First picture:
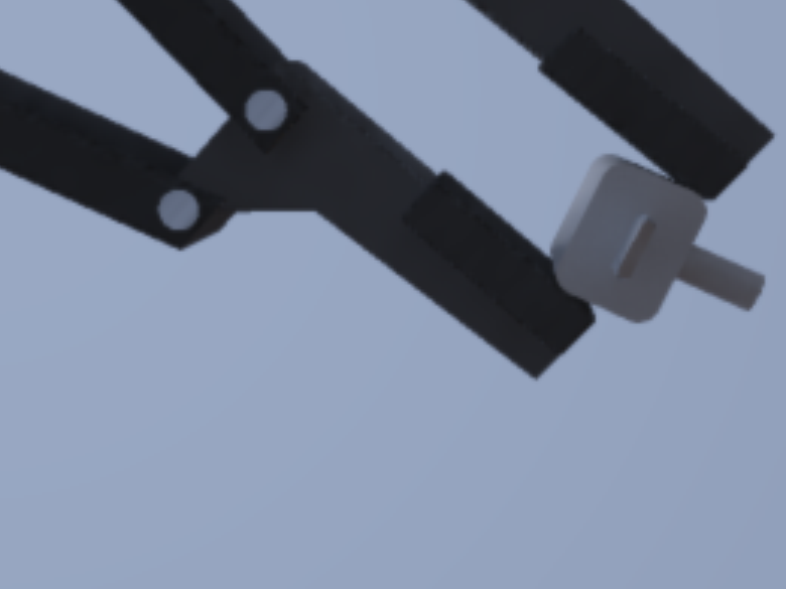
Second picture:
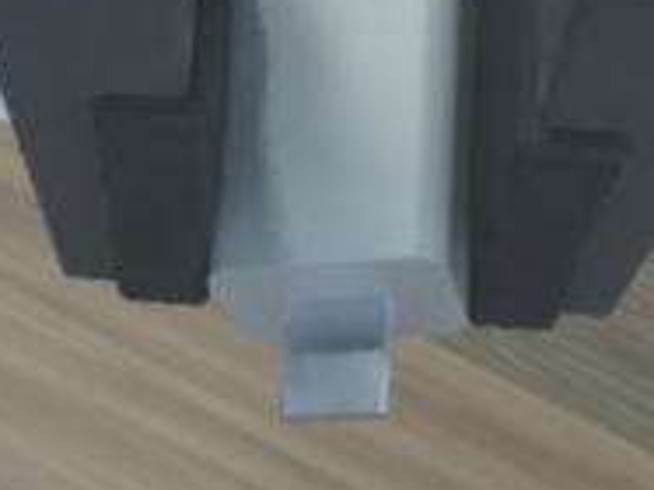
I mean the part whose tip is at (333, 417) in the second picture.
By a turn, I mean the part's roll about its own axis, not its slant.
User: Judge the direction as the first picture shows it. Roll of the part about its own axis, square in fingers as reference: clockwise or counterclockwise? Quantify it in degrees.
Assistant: Counterclockwise, 16°
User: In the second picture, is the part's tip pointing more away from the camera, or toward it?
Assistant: Toward
